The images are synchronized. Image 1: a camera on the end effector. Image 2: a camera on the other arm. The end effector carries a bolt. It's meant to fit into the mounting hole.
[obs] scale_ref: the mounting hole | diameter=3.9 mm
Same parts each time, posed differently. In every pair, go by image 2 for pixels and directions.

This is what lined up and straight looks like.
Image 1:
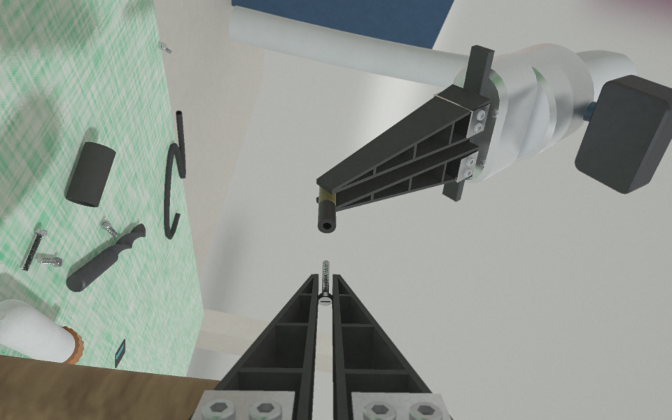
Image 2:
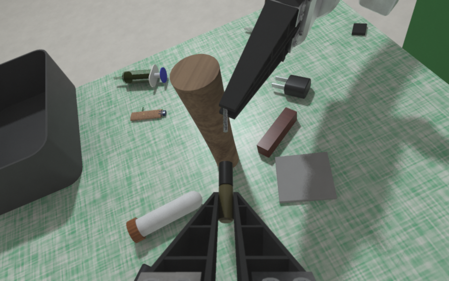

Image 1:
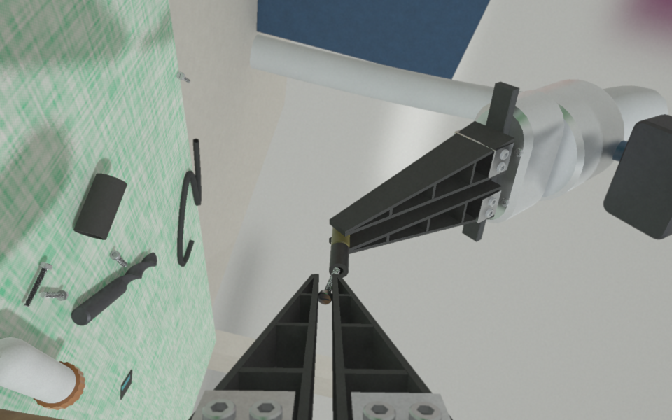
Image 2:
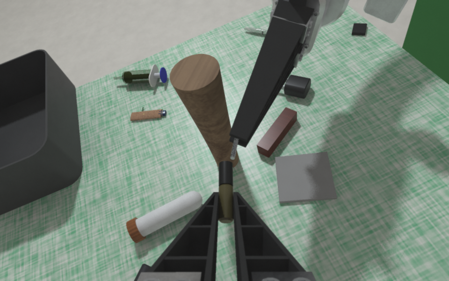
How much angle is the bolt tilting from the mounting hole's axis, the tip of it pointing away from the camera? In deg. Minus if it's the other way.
-10.8

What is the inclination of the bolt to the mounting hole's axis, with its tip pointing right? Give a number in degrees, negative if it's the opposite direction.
-10.0

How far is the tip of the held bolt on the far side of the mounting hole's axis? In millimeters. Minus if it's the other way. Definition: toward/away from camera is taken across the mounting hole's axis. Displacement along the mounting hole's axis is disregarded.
1

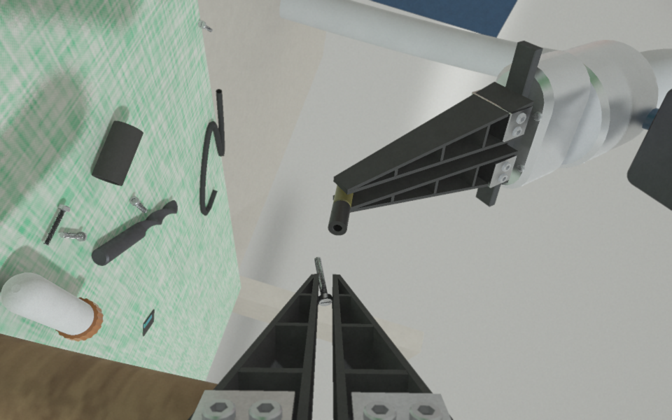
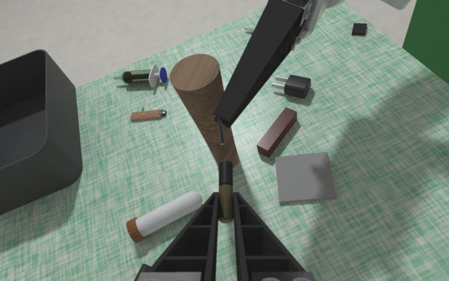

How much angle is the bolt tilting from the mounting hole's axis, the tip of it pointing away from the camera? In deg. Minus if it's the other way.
17.6

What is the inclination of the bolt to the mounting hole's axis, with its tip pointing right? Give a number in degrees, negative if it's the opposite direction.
5.7

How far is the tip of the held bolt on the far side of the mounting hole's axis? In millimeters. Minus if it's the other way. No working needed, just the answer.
6
